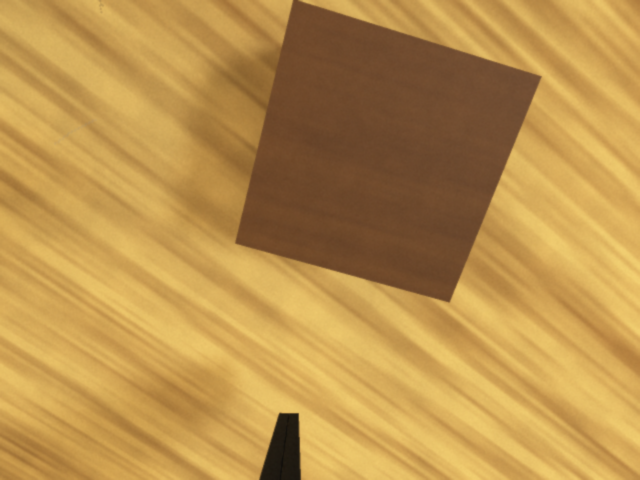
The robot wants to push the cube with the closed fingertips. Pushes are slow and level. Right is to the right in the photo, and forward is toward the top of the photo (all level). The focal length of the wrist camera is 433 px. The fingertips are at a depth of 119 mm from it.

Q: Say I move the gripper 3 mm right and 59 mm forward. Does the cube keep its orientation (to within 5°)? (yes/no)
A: no

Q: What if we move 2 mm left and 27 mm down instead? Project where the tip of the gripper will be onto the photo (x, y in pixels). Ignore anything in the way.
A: [292, 371]

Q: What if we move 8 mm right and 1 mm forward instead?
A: [320, 426]
